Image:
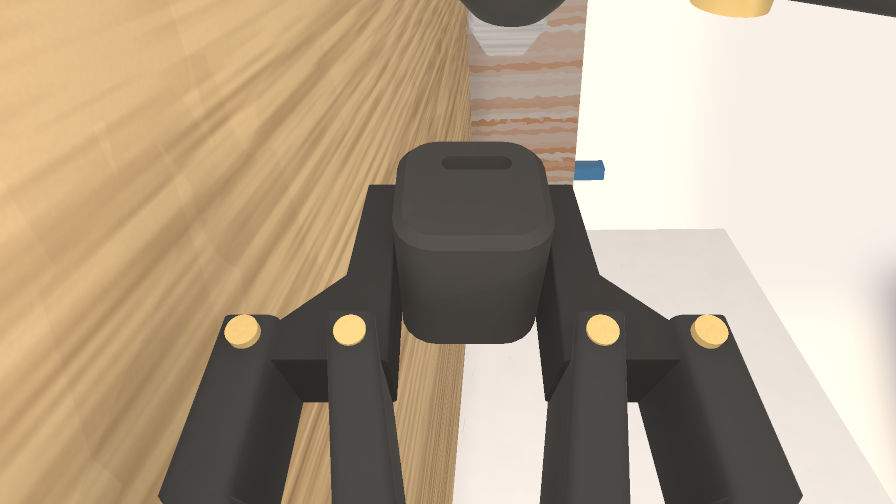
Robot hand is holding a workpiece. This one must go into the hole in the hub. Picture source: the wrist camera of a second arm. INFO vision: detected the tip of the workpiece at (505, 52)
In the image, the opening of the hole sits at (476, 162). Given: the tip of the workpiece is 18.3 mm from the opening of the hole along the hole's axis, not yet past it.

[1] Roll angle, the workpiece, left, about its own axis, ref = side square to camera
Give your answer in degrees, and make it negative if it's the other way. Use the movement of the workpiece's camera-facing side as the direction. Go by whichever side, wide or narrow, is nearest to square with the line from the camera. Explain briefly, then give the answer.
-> Across its leading end, its midline runs from (485, 53) to (524, 52)
Square to the camera, that would run from (485, 51) to (524, 53)
So it's rolled about 8° right
=> -8
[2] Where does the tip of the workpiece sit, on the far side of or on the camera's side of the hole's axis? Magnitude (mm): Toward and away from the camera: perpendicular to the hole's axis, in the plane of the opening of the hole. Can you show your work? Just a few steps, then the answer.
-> Leading end at (505, 52), hole at (476, 162)
Gap along the axis ≈ 18.3 mm
Pushed straight in, it lands at (496, 155)
Its miss has a component of 8.8 px away from the camera
Scale that way ≈ 3.67 px/mm
Offset = 8.8 / 3.67 = 2.4 mm
=> 2.4 mm to the far side
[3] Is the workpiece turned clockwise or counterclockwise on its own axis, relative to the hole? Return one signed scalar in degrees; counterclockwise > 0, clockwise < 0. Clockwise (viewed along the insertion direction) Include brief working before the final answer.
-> Across its leading end, its midline runs from (485, 53) to (524, 52)
Matched to the hole, that would run from (485, 52) to (524, 52)
So it's rolled about 1° counterclockwise
=> 1
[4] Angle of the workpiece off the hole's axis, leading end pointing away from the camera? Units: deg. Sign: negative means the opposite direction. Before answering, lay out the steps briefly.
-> If it were straight, the workpiece would be seen about 63° from end-on
It's seen about 57° from end-on
Its rear end leans 63 - 57 = 6° towards the camera, so its leading end points away from the camera
=> 6
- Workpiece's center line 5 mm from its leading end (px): (508, 20)
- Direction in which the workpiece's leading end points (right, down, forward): [0.01, 0.58, 0.81]
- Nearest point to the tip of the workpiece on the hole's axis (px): (481, 59)
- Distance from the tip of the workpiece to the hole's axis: 4.0 mm
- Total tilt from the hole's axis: 7°
